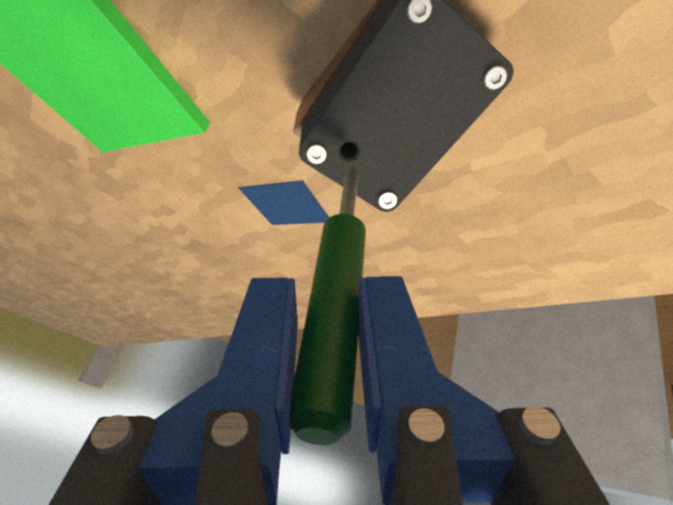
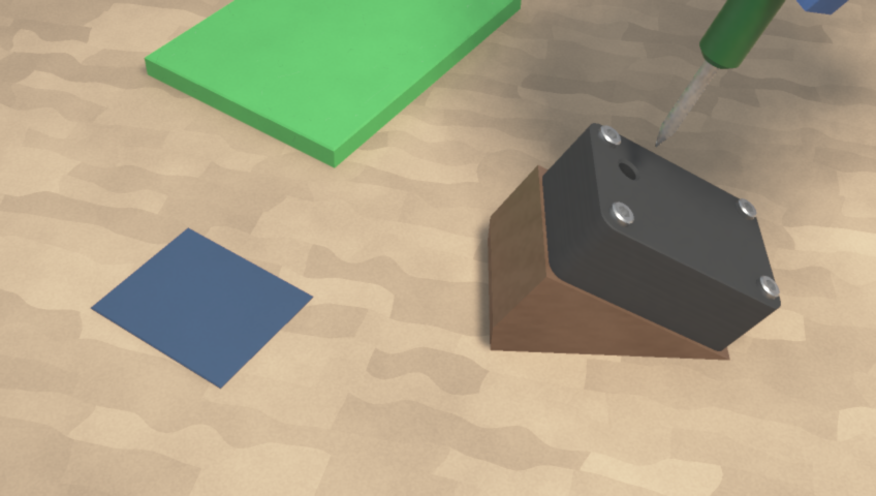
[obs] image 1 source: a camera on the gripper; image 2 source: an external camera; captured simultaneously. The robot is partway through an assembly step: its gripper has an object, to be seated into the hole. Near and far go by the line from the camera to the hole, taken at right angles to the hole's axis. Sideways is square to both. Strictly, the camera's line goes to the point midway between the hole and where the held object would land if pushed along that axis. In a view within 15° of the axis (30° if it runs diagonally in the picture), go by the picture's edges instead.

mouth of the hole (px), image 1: (349, 151)
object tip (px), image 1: (353, 165)
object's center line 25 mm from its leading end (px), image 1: (346, 217)
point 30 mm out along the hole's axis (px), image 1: (354, 195)
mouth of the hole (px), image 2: (629, 169)
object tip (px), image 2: (656, 146)
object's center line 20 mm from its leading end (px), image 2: (697, 86)
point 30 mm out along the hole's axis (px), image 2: (708, 91)
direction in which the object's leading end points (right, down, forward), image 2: [-0.36, 0.66, 0.66]
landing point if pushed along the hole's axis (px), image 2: (630, 171)
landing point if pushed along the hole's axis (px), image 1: (351, 152)
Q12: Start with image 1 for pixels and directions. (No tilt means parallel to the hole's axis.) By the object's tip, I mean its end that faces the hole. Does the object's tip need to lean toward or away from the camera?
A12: It needs to lean away from the camera.
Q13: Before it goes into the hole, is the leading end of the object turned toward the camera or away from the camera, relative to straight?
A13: toward
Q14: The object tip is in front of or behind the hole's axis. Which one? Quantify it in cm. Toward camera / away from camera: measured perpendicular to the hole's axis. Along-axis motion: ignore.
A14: 0.03 cm behind
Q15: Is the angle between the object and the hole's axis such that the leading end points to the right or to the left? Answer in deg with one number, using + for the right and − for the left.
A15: 8.4
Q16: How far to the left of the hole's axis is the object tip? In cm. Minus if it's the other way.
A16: -0.06
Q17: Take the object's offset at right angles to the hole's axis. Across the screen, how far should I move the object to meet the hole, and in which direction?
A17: 0.6 mm to the left
